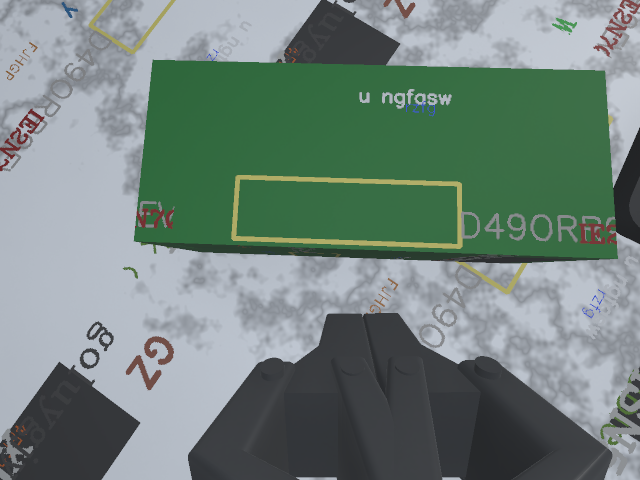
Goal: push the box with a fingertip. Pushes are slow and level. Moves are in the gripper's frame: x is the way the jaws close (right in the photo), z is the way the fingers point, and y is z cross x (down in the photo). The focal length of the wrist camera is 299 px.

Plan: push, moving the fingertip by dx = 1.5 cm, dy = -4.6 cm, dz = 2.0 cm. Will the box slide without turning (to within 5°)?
No.

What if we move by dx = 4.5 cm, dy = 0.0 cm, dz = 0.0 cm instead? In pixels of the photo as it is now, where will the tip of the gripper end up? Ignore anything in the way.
(525, 346)

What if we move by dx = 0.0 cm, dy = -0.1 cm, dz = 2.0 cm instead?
(354, 306)

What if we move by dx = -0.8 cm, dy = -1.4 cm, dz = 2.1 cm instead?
(331, 272)

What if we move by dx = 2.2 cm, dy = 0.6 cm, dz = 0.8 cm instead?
(428, 345)
